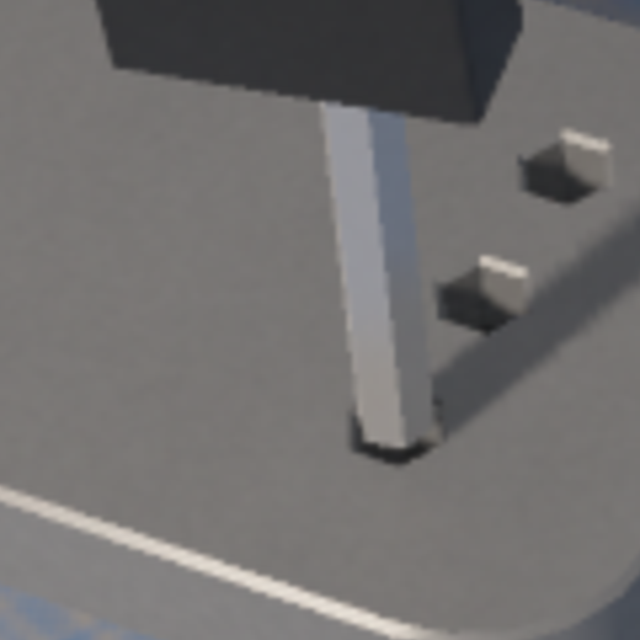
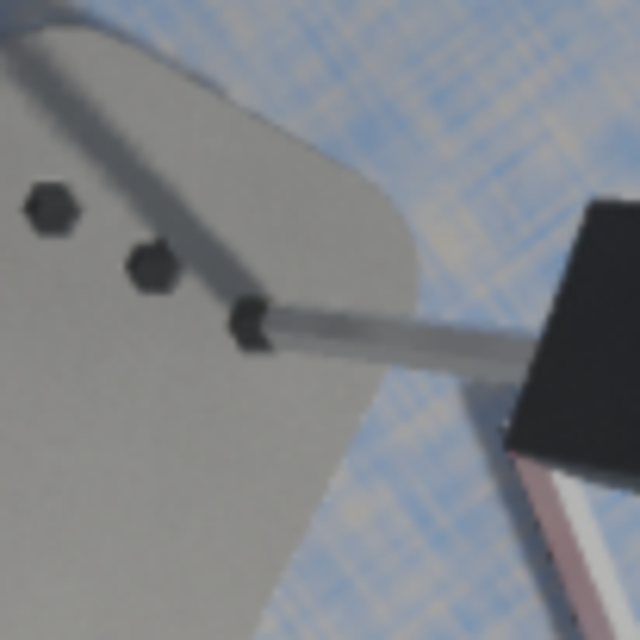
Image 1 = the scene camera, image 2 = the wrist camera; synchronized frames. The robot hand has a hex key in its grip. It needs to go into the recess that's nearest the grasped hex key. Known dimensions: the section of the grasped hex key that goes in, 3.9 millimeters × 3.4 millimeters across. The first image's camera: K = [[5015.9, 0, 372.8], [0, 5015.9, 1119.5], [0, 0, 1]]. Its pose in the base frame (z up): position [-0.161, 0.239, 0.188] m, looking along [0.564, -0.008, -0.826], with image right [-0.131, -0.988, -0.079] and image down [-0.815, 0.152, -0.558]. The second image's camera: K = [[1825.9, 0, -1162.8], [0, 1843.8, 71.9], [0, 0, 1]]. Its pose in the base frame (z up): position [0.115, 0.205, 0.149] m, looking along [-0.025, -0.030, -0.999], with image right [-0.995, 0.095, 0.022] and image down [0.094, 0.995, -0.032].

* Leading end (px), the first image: [396, 422]
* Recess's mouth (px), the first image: [397, 425]
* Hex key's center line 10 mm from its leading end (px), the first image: [380, 276]
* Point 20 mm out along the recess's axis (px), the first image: [364, 125]
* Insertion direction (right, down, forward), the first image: [0.08, 0.56, 0.83]
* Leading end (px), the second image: [282, 325]
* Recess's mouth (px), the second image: [257, 323]
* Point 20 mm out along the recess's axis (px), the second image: [492, 354]
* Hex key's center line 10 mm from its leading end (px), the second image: [393, 339]
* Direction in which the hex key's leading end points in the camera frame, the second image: [-0.02, 0.03, 1.00]
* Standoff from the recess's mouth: 1.3 mm
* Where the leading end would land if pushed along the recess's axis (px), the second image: [268, 323]
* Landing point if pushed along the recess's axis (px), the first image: [399, 440]
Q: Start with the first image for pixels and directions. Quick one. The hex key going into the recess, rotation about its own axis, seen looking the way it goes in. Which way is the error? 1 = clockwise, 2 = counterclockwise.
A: 2
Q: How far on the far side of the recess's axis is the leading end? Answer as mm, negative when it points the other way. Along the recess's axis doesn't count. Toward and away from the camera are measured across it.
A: -1.0
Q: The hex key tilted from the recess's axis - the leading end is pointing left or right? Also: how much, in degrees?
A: 0°
